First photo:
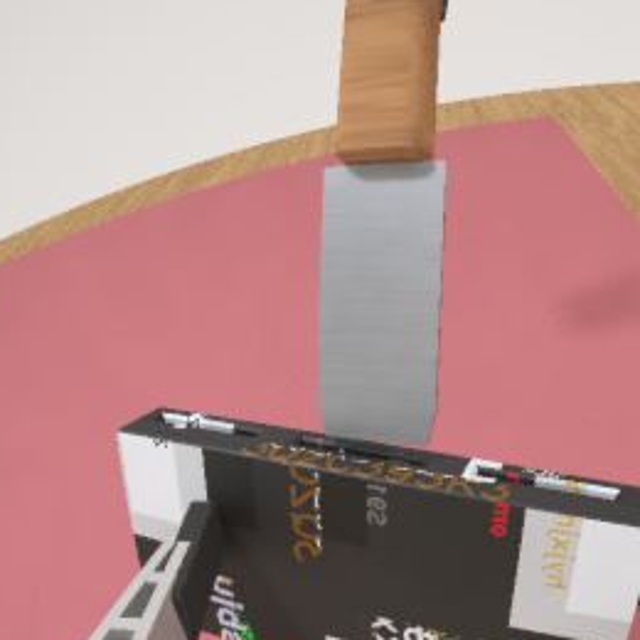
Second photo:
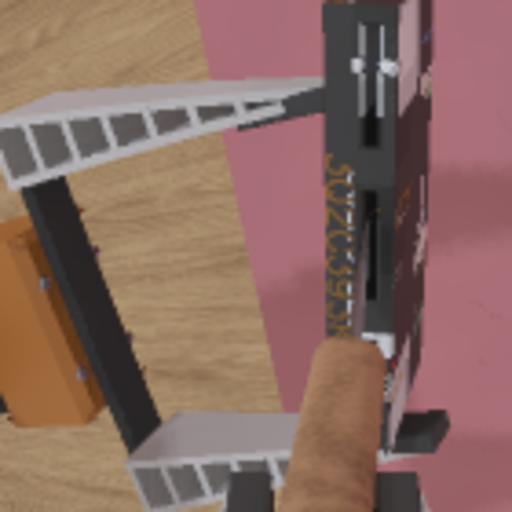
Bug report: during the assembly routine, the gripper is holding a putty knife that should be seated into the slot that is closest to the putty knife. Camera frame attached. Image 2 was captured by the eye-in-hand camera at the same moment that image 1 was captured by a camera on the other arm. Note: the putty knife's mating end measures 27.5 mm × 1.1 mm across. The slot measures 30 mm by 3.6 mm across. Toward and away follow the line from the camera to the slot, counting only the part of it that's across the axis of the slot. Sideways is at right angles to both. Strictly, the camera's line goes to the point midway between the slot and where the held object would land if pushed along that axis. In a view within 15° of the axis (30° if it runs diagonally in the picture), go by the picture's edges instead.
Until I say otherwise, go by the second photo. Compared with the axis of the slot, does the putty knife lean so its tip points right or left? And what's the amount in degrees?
left, 7°

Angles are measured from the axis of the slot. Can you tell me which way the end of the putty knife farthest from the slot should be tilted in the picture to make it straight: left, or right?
Left

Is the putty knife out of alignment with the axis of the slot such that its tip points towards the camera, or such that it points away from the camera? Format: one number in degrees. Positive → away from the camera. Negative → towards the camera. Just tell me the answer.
7

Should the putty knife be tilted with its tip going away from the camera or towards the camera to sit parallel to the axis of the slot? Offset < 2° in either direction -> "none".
towards

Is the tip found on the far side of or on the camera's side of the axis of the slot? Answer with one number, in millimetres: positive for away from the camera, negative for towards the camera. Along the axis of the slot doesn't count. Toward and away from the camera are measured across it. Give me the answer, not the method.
3

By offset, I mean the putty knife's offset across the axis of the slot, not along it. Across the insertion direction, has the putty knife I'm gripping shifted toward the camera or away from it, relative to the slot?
It has shifted away from the camera.
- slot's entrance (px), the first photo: (359, 450)
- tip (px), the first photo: (374, 441)
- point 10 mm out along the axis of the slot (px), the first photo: (360, 408)
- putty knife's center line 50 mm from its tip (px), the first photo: (381, 208)
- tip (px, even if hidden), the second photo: (366, 266)
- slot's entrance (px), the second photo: (369, 249)
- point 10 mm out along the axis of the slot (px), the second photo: (361, 265)
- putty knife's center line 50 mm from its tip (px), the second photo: (352, 357)
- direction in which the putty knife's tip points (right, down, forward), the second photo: [0.09, -0.50, 0.86]
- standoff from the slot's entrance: 3 mm
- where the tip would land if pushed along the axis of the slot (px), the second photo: (368, 262)
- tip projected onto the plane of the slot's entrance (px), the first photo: (374, 453)

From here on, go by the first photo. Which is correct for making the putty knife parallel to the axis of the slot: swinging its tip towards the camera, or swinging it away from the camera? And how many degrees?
away, 9°

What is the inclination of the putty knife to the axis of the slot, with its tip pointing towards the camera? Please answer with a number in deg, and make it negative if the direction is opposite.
9
